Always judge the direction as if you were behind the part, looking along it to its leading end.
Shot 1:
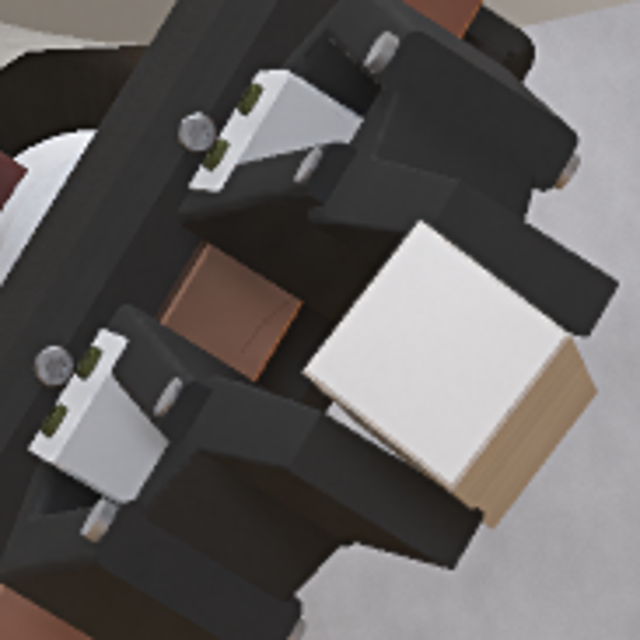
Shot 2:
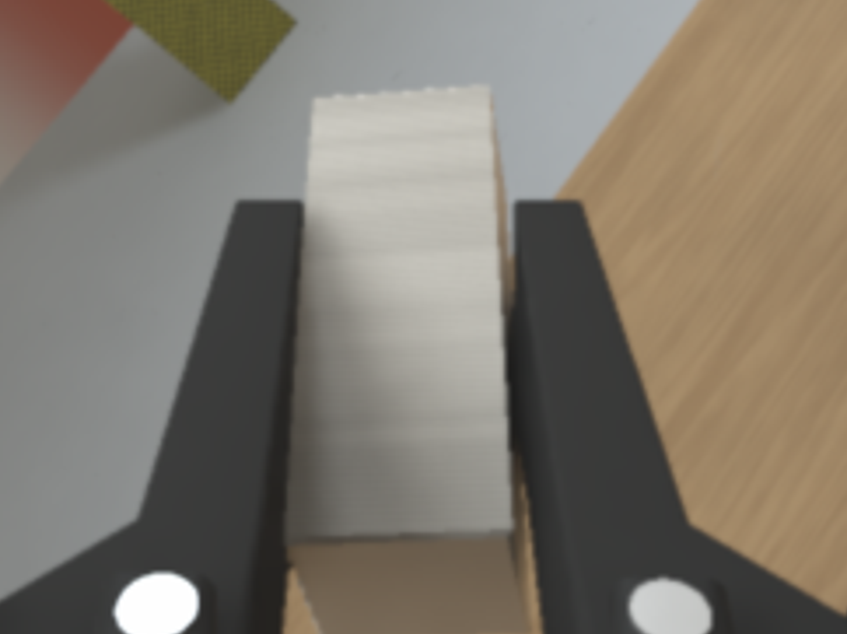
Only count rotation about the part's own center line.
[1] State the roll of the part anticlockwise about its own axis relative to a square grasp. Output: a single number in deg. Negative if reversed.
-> 7
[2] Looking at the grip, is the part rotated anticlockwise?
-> Yes
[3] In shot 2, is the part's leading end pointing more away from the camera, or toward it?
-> Away
